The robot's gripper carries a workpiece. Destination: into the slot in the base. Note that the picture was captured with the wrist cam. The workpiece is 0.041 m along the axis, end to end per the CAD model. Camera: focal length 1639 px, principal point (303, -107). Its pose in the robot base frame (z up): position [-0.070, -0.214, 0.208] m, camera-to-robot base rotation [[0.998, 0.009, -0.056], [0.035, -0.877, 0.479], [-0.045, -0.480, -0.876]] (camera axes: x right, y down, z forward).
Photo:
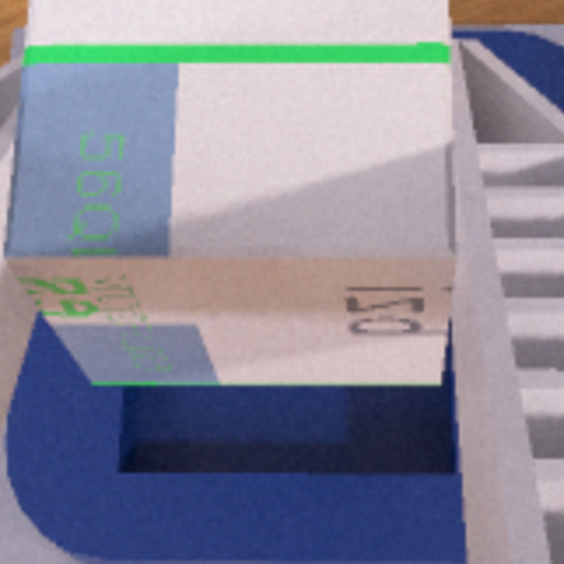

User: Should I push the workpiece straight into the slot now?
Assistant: Yes. It's lined up and straight, so guide it straight in.
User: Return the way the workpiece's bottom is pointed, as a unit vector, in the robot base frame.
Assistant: [0.00, 0.00, -1.00]
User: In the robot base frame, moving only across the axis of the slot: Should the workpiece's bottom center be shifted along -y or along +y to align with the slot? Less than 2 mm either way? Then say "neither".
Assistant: neither
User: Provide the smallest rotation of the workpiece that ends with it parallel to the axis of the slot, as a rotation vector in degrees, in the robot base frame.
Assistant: [0, 0, 0]
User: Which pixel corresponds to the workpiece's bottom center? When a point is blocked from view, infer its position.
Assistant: (270, 218)
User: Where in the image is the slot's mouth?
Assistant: (288, 304)
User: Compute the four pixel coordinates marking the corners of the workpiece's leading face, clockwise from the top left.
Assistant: (123, 71), (426, 70), (433, 380), (101, 379)
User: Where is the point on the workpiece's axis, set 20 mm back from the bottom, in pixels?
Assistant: (255, 145)
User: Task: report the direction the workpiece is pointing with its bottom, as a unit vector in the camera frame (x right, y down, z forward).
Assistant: [0.04, 0.48, 0.87]
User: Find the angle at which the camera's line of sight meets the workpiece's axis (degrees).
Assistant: 18°
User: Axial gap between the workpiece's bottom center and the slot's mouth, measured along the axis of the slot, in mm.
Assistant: Hard to tell when looking along the axis: roughly 22 to 42 mm. A look from the side would help.
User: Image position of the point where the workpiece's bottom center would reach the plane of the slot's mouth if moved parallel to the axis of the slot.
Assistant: (288, 307)
